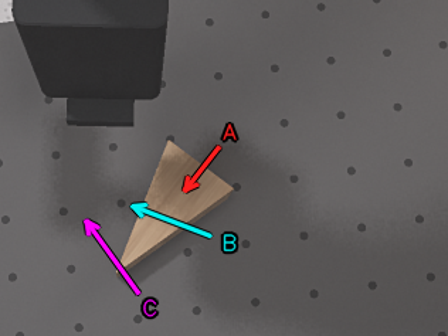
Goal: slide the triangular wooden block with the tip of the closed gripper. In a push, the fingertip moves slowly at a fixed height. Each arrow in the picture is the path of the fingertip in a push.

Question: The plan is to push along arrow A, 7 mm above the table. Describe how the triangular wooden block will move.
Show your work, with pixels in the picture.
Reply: The push goes from (218, 147) to (185, 190).
In the picture, it goes mostly down.
The center of mass is at (171, 205).
The push's line passes through the center of mass.
Pushing down, through the center of mass, slides it with almost no turn.
Answer: It slides along with almost no turn.
